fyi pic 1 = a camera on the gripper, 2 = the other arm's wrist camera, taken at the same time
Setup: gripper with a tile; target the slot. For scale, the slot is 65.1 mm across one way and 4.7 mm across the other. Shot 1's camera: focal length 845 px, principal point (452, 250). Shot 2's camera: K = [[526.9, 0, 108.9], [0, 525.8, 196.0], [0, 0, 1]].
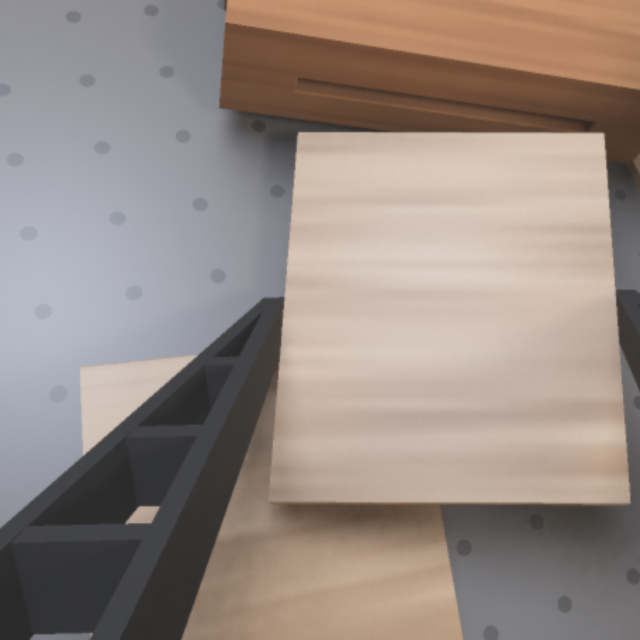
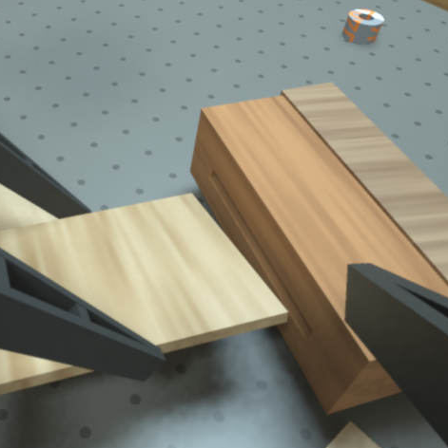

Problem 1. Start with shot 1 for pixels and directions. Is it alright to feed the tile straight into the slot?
Not yet. Twist the tile 16° clockwise, as seen from its tail end. Then guide it straight in.
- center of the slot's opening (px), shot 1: (450, 107)
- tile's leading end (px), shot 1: (451, 136)
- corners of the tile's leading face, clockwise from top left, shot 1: (298, 131), (603, 132), (601, 140), (300, 139)
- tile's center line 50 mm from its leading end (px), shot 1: (450, 369)
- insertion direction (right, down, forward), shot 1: [-0.02, -0.92, 0.39]
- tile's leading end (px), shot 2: (231, 246)
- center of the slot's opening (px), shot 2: (252, 242)
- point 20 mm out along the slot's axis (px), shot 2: (192, 256)
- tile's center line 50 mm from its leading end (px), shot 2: (71, 282)
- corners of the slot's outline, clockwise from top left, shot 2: (211, 167), (311, 330), (305, 339), (209, 177)
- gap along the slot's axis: 7 mm
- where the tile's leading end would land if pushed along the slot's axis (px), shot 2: (253, 242)
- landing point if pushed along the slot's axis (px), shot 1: (450, 107)
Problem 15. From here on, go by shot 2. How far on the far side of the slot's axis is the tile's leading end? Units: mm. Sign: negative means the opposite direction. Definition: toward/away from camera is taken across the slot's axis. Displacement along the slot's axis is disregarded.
0
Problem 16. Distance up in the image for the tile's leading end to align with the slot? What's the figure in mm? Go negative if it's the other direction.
0
